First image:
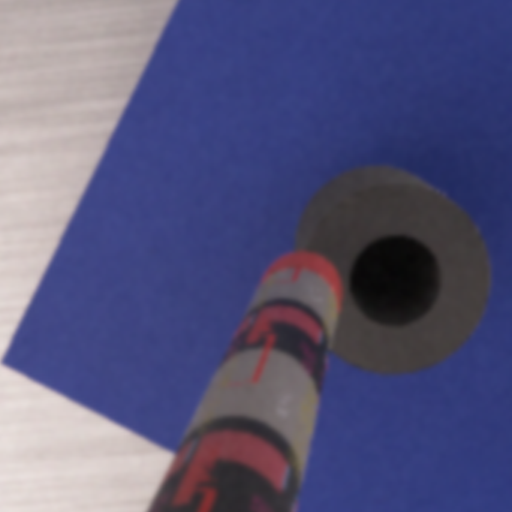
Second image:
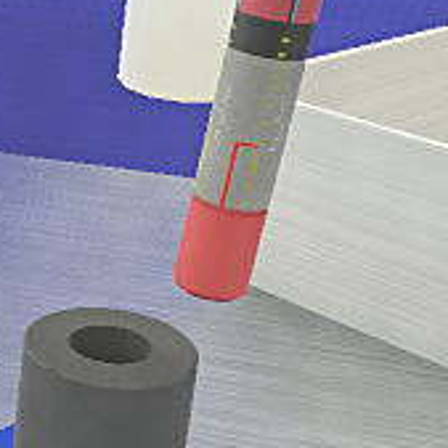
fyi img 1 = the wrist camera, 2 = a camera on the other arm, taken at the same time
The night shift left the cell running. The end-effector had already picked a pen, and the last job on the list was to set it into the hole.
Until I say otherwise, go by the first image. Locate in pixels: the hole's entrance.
(395,281)

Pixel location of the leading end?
(301,290)

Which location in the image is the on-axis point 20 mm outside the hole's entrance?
(406,299)

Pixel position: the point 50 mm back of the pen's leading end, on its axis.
(273,371)

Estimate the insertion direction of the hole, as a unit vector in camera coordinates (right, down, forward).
[0.05, -0.27, 0.96]

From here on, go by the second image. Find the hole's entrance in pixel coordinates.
(110,344)

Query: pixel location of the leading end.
(208,289)

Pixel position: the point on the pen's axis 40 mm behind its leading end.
(273,23)

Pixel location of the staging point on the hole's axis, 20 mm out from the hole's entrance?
(124,225)

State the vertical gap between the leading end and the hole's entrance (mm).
12.5 mm

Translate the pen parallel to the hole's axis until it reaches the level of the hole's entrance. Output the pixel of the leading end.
(197,363)

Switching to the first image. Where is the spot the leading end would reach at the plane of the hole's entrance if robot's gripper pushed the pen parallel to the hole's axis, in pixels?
(300,279)

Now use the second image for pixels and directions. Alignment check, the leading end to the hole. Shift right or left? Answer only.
Left

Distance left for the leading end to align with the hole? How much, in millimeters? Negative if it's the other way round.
13.1

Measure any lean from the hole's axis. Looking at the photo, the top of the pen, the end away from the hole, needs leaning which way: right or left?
left

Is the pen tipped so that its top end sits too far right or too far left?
right

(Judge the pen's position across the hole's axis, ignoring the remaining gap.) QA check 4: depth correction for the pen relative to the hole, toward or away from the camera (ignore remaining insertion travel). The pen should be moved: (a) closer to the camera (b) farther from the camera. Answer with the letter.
b

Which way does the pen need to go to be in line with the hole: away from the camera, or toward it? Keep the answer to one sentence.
It needs to go away from the camera.
